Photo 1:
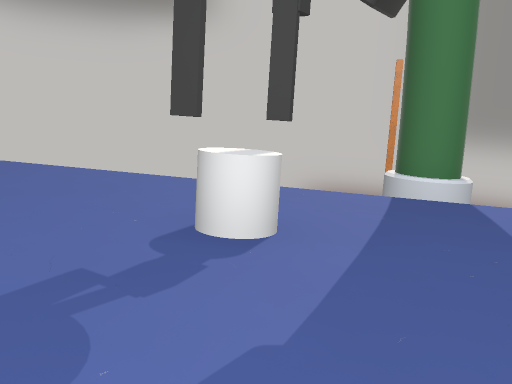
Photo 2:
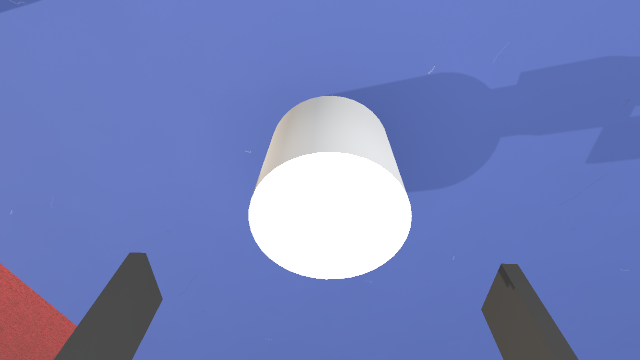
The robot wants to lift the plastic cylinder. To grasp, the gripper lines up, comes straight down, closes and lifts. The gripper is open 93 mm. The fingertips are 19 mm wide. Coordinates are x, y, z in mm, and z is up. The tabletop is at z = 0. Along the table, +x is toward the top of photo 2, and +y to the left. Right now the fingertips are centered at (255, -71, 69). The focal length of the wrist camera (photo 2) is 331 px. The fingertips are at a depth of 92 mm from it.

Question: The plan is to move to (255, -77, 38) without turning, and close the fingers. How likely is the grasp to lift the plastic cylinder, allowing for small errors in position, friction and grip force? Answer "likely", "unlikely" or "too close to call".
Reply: likely

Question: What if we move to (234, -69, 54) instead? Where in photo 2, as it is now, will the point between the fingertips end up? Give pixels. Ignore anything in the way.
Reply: (315, 289)

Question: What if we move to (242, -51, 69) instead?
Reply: (255, 309)
